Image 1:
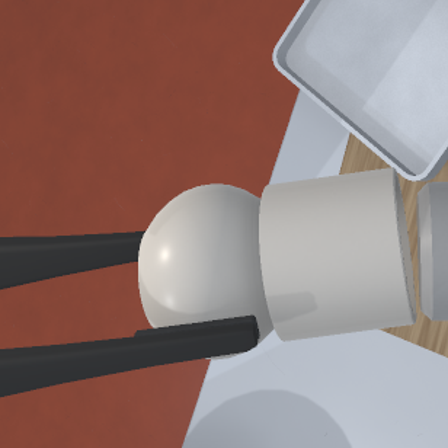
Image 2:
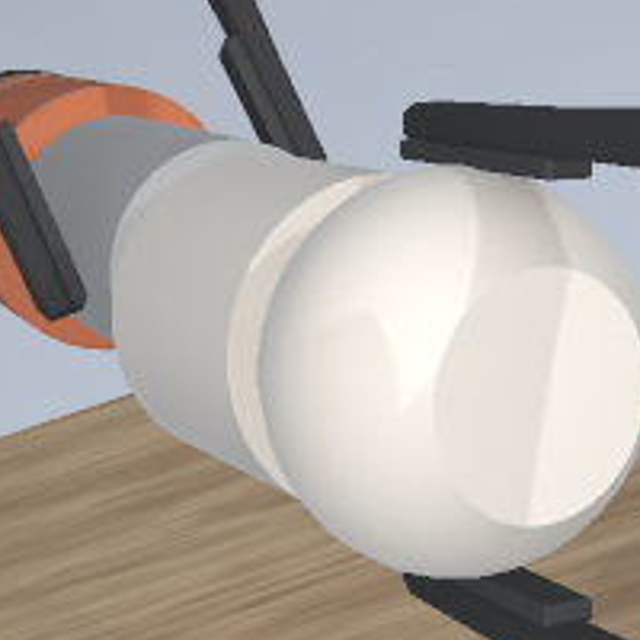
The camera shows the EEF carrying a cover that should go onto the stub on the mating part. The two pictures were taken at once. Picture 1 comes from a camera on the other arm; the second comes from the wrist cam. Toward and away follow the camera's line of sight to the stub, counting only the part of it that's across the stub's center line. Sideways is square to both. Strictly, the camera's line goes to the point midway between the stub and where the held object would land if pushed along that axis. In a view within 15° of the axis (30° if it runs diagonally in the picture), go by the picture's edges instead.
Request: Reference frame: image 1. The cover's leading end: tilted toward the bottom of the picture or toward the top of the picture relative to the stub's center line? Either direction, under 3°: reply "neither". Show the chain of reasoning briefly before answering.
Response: Leading end at (405, 244)
30 mm back along its center line: (252, 265)
If it were straight, that would be at (249, 247)
The difference has a component of 17.4 px toward the bottom of the picture
At about 5.29 px/mm, that's 17.4 / 5.29 = 3.3 mm
Its back end leans asin(3.3 / 30) = 6° that way, so its leading end points toward the top of the picture
=> up
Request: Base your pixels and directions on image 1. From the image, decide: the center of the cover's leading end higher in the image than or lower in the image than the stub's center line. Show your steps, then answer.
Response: Leading end at (405, 244), stub at (418, 250)
Gap along the axis ≈ 2.5 mm
Pushed straight on, it lands at (418, 243)
Its miss has a component of 6.9 px toward the top of the picture
Scale that way ≈ 5.34 px/mm
Offset = 6.9 / 5.34 = 1.3 mm
=> higher
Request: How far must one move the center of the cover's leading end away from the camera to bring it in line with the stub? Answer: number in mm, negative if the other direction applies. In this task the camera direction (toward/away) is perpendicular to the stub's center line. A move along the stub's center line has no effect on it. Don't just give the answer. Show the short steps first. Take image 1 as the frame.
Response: Image 1: leading end at (405, 244), stub at (418, 250)
Image 2: leading end at (249, 302), stub at (239, 269)
Let g be the gap along the axis, d the offset away from image 1's camera, and s the offset downward in image 1
s ≈ -1.3 mm
In image 1 it looks 2.5 mm out along the axis: 1.0 g + 0.02 d = 2.5
In image 2 it looks 2.2 mm out along the axis: 0.36 g + 0.74 d + 0.56 s = 2.2
Solving: g = 2.4 mm, d = 2.8 mm
=> -2.8
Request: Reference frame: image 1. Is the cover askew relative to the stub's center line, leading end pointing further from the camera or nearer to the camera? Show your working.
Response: Leading end at (405, 244)
30 mm back along its center line: (252, 265)
If it were straight, that would be at (249, 247)
The difference has a component of 1.7 px further from the camera
At about 0.88 px/mm, that's 1.7 / 0.88 = 1.9 mm
Its back end leans asin(1.9 / 30) = 4° that way, so its leading end points nearer to the camera
=> nearer
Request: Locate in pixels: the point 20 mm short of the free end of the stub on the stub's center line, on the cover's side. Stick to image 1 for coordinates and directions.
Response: (312, 253)
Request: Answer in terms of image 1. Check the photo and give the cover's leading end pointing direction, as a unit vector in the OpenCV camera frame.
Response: [0.99, -0.14, -0.04]
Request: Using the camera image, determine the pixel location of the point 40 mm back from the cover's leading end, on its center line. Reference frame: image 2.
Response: (477, 375)
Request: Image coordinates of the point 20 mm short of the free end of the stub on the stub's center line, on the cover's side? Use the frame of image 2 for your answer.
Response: (313, 299)
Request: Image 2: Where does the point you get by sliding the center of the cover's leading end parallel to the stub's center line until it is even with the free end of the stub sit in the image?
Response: (241, 298)
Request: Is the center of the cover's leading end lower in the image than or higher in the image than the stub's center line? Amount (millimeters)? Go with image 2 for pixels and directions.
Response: lower, 2.7 mm
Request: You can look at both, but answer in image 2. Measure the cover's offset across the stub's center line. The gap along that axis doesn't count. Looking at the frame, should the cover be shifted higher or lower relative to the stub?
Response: Higher
